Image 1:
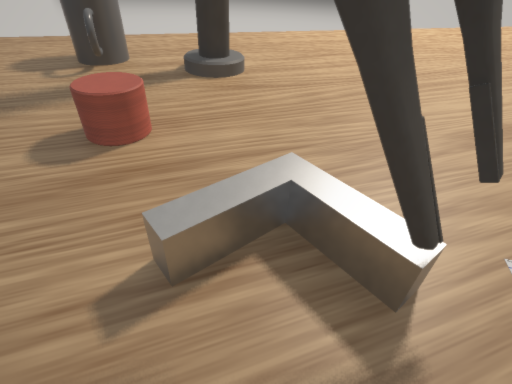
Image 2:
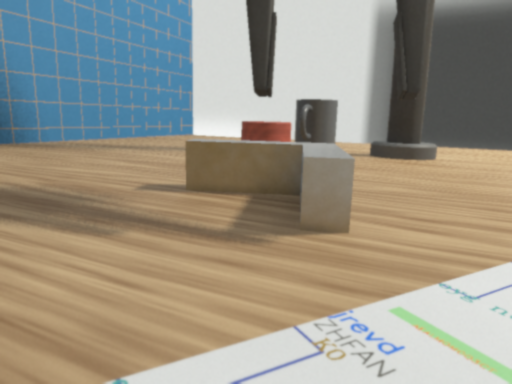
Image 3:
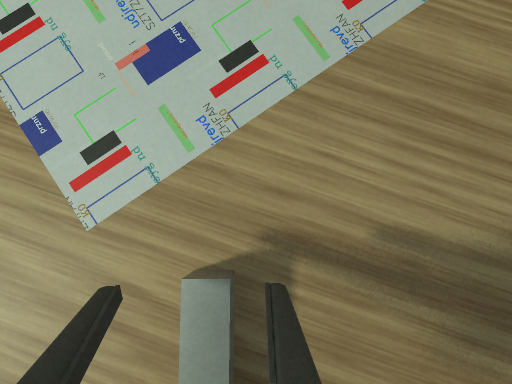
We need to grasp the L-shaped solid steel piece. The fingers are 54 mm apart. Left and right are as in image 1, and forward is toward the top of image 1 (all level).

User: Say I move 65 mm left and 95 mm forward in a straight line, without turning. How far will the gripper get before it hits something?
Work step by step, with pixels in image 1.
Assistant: Path of the gripper's tip: [464, 208] to [279, 105]
Height above the table: 61 mm to 61 mm
Nothing is in the way.
Answer: All the way
